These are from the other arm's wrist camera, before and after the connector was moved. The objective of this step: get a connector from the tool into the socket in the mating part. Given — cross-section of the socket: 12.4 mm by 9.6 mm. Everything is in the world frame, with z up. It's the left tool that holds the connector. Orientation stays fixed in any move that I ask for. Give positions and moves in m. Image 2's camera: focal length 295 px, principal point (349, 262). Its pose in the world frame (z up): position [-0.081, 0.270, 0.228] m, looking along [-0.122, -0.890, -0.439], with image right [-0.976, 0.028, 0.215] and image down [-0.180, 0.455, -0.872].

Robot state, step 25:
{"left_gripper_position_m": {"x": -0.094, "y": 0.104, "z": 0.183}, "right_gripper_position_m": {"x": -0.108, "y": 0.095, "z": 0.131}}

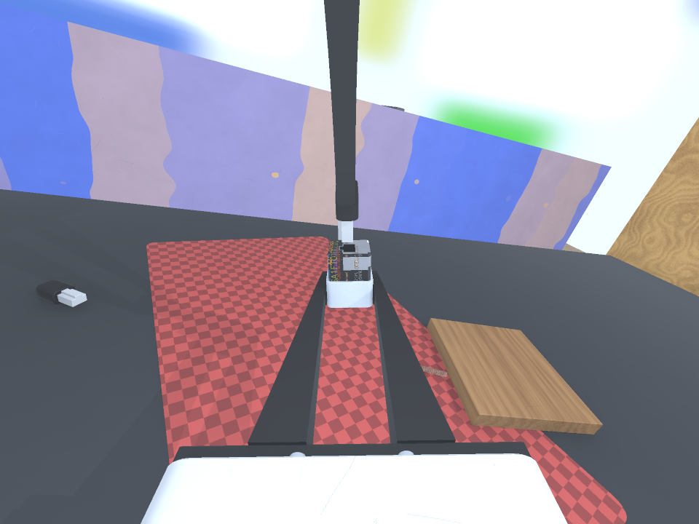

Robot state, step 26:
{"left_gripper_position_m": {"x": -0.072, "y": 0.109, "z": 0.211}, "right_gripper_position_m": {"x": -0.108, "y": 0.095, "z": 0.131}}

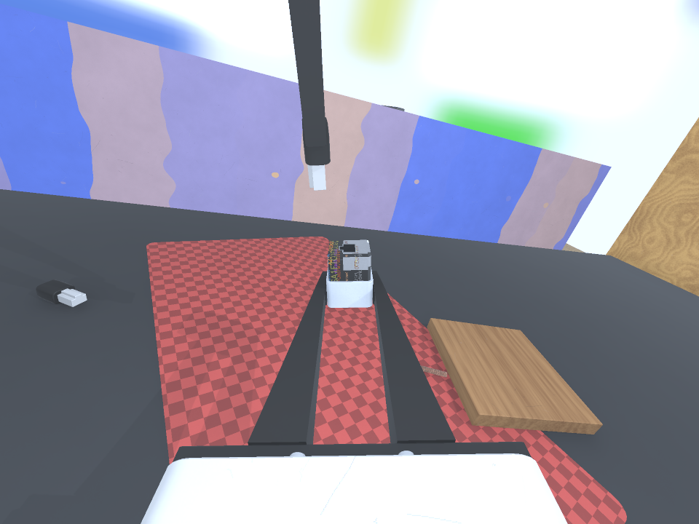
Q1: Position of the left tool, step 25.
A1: {"x": -0.094, "y": 0.104, "z": 0.183}
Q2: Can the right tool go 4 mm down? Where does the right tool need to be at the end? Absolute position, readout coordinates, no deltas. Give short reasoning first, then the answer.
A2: Now at {"x": -0.108, "y": 0.095, "z": 0.131}
Move by {"x": 0.000, "y": 0.000, "z": -0.004}
x: -0.108 + 0.000 = -0.108
y: 0.095 + 0.000 = 0.095
z: 0.131 - 0.004 = 0.127
So: {"x": -0.108, "y": 0.095, "z": 0.127}
